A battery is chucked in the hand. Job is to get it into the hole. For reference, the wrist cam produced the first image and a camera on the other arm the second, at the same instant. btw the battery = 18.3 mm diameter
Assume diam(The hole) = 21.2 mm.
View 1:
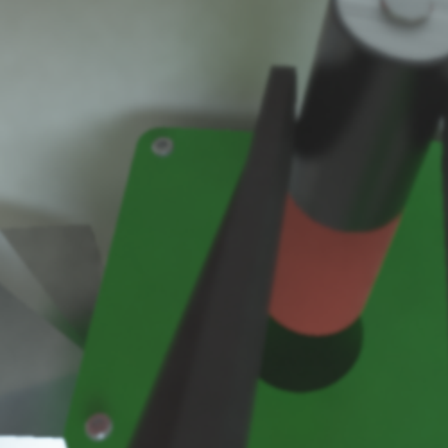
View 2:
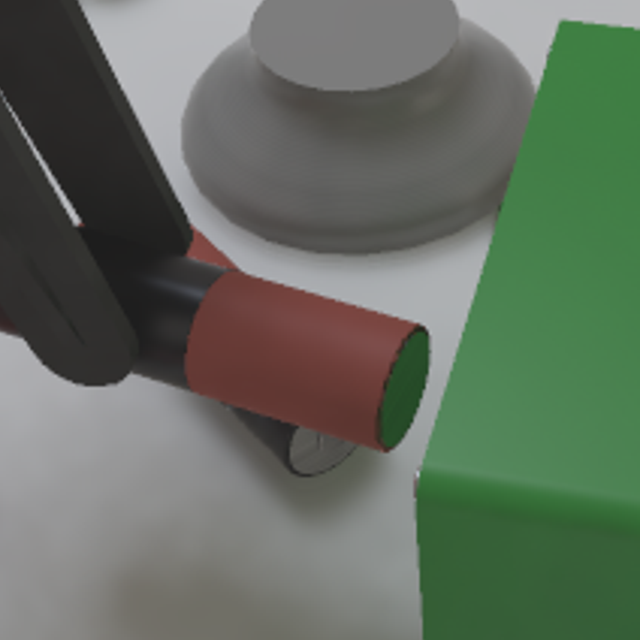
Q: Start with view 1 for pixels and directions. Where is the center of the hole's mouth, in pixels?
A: (301, 333)

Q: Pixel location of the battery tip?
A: (312, 284)

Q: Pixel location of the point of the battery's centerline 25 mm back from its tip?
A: (341, 197)

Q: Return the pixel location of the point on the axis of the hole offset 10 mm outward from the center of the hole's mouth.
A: (301, 303)

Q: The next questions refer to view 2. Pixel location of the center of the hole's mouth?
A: (484, 397)

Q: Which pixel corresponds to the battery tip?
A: (406, 389)

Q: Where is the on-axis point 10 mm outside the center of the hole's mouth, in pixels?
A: (413, 386)

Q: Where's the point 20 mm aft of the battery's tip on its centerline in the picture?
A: (277, 350)

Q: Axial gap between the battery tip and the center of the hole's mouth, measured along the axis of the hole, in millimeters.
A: 11.5 mm

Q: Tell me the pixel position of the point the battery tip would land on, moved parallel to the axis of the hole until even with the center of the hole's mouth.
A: (487, 401)

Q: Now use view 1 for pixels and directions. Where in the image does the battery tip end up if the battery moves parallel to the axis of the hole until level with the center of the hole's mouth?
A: (312, 319)

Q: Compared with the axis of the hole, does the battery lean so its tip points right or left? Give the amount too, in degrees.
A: 10° left

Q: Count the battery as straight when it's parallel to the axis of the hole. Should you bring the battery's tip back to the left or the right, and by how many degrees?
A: The right, 10°

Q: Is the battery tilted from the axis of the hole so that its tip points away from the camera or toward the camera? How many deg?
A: 1° away

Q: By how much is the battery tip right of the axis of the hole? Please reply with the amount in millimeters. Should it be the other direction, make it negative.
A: 1.9

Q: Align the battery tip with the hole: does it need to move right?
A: no

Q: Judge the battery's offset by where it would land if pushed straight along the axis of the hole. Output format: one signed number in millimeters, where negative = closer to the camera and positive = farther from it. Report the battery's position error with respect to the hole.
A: 2.6

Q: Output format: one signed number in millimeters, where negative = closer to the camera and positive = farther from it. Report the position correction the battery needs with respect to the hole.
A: -2.6

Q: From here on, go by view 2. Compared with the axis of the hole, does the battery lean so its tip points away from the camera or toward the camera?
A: toward

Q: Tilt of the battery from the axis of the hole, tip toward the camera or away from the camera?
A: toward
